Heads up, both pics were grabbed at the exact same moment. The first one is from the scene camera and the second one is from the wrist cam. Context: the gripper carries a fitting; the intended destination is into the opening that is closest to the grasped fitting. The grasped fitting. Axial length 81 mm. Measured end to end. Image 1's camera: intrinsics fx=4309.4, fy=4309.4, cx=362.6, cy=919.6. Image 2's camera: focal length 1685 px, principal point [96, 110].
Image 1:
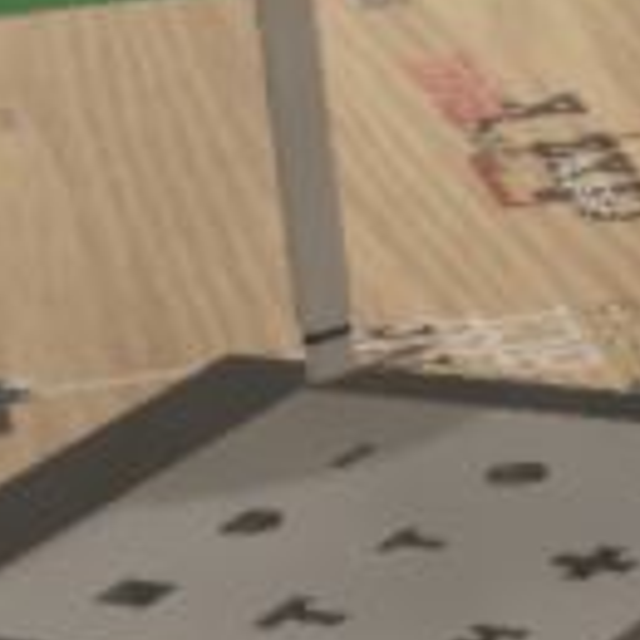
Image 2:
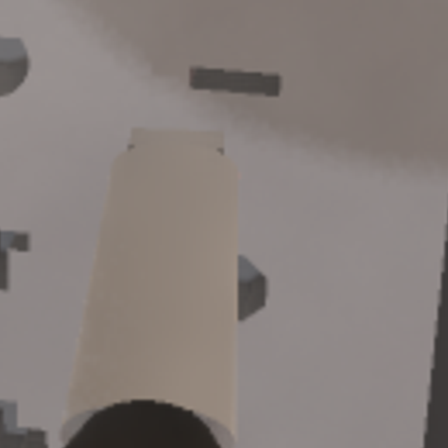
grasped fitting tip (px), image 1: [332, 375]
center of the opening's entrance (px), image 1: [353, 456]
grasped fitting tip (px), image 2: [177, 139]
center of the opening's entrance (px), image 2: [234, 81]
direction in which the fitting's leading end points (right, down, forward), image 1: [0.12, 0.96, 0.25]
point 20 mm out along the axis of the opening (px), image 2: [192, 211]
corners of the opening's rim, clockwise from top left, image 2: [189, 66], [280, 75], [279, 97], [189, 88]
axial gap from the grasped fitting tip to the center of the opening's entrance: 9.7 mm
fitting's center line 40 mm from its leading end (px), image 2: [148, 425]
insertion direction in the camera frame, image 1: [0.09, 0.90, 0.42]
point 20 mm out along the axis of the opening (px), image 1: [335, 269]
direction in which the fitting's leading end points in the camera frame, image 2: [0.08, -0.36, 0.93]
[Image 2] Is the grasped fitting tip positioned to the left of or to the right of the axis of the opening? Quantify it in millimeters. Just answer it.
left, 2.7 mm
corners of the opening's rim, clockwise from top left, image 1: [327, 466], [363, 443], [379, 445], [343, 468]
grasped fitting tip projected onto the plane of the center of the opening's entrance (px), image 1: [341, 465]
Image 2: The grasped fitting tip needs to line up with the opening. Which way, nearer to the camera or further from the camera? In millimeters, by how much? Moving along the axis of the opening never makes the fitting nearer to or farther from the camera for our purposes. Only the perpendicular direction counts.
nearer, 1.0 mm
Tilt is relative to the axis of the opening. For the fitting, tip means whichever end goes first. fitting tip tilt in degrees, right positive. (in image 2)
-6
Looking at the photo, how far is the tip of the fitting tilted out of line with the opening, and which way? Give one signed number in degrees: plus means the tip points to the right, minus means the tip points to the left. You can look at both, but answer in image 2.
-6°
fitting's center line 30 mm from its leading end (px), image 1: [294, 79]
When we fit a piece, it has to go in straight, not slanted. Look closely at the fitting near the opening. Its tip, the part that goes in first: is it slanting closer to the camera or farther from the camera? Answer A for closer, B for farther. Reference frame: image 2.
B
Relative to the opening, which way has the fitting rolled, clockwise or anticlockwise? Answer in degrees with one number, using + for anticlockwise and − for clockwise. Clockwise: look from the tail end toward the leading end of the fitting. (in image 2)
0
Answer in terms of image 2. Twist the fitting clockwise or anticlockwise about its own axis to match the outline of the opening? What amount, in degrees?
0°
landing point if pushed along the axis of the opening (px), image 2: [199, 81]
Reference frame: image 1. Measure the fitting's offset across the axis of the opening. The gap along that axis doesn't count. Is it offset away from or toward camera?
Toward
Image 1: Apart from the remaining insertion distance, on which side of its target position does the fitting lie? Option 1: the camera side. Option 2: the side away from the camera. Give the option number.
1
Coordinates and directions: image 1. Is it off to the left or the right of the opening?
left
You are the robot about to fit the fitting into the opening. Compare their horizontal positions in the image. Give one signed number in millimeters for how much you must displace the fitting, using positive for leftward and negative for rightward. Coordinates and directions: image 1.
-1.3 mm
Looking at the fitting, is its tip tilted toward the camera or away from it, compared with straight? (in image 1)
toward
